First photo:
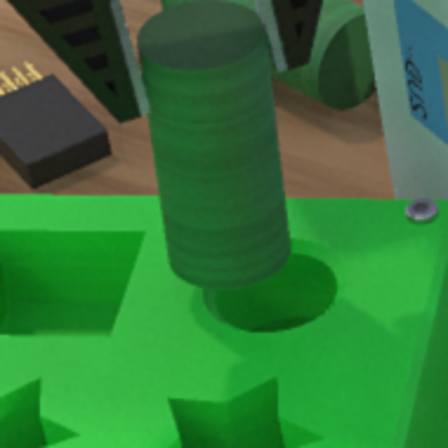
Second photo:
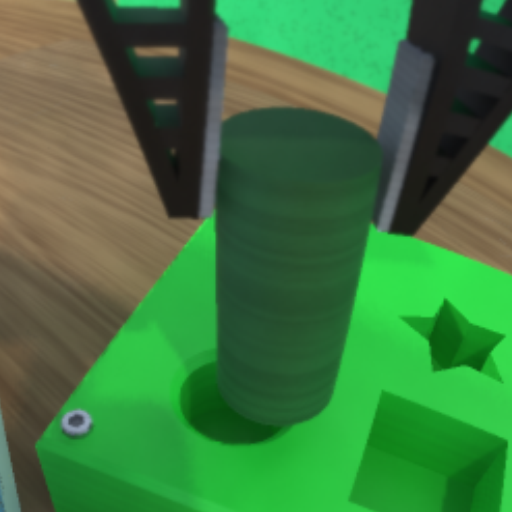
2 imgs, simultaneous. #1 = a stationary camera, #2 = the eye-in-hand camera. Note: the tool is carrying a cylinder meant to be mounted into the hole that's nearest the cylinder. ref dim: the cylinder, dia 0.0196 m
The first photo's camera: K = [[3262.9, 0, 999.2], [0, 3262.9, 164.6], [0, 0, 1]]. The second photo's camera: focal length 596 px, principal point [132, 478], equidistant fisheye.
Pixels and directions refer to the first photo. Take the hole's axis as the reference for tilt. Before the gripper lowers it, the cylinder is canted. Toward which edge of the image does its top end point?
Right
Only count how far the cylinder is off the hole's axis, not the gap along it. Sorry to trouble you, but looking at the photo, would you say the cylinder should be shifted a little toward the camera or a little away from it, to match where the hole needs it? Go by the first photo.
toward
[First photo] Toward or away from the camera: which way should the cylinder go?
Toward the camera
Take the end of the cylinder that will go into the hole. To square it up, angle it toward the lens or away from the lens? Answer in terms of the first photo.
Away from the lens
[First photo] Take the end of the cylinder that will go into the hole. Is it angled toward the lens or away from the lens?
Toward the lens
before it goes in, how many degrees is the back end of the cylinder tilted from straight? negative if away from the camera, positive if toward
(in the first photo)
-3°
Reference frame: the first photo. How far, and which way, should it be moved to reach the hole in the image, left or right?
6 mm right
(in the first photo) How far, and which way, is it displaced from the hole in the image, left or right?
6 mm left
